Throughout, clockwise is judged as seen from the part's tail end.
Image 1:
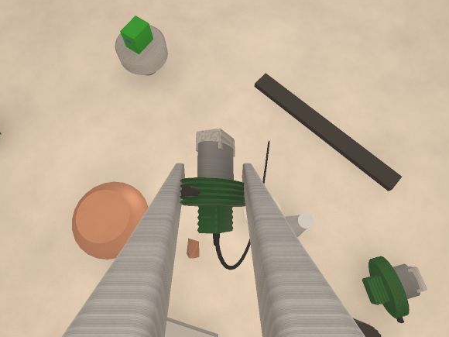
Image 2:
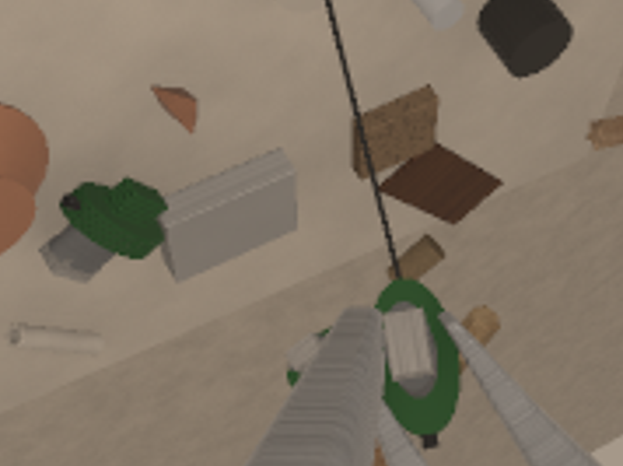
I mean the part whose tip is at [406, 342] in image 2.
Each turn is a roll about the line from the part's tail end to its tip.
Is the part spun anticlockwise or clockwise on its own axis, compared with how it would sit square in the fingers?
Anticlockwise
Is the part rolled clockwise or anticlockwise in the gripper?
Anticlockwise
